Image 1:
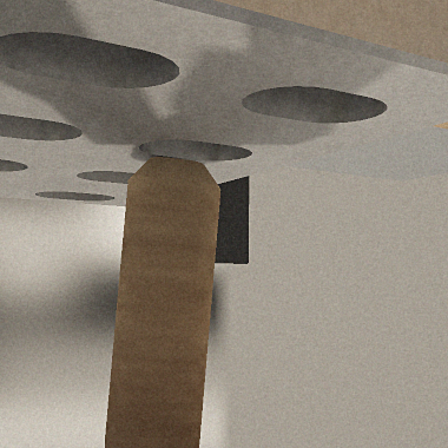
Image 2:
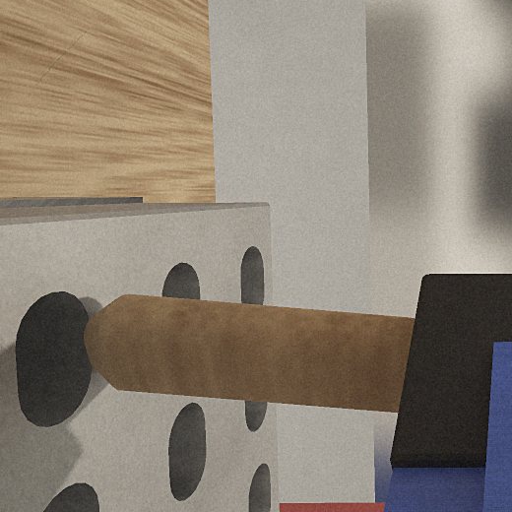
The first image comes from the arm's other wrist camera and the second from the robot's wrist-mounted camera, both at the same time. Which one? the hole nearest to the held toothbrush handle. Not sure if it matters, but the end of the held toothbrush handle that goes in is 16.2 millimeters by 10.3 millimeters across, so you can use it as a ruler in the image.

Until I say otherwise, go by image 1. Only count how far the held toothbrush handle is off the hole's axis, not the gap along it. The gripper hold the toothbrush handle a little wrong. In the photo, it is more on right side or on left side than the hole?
Left side
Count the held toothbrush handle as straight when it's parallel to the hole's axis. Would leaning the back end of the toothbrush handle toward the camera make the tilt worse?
Yes
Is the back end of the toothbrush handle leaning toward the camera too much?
Yes
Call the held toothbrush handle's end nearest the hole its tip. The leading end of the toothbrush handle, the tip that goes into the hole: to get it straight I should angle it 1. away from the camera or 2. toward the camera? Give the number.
2
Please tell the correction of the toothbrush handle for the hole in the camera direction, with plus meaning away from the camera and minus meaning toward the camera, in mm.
-7.4 mm
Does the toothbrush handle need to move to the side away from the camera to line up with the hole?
No
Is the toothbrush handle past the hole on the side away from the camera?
Yes
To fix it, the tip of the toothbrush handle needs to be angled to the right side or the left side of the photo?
It needs to be angled to the left side.
